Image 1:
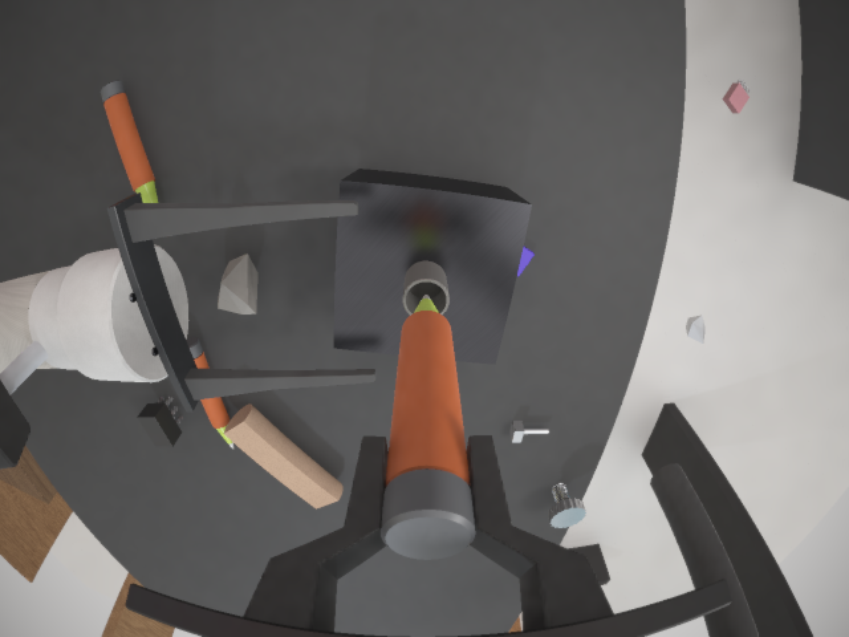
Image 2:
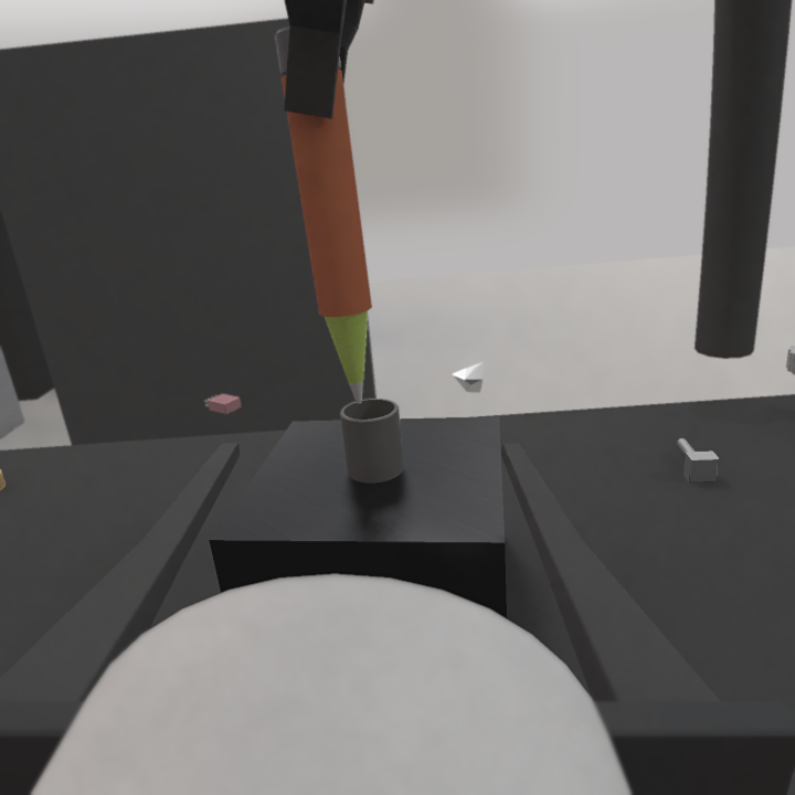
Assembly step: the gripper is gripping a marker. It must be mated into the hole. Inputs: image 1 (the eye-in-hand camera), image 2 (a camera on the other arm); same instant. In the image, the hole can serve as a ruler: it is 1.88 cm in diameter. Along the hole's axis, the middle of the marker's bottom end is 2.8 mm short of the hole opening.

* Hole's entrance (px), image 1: [426, 300]
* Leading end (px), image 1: [426, 296]
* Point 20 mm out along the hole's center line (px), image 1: [426, 320]
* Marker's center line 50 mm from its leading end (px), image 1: [426, 353]
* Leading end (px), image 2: [359, 402]
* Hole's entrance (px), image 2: [369, 409]
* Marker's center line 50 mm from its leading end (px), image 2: [339, 266]
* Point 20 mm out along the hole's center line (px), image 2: [363, 357]
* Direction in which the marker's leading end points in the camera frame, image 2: [0.11, 0.92, 0.36]
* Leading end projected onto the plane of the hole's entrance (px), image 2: [359, 409]
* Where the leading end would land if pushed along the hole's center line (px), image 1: [426, 293]
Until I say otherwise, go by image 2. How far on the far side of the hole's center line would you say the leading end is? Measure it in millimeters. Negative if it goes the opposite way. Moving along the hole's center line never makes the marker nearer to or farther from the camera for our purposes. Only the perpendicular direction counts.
0
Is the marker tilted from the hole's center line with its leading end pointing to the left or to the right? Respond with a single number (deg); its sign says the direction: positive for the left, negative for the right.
-2
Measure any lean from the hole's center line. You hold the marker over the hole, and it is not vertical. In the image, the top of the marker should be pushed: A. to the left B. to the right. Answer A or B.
B
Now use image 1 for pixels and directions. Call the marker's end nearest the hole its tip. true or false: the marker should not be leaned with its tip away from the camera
true
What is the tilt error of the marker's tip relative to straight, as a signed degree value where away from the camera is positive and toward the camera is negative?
+2°
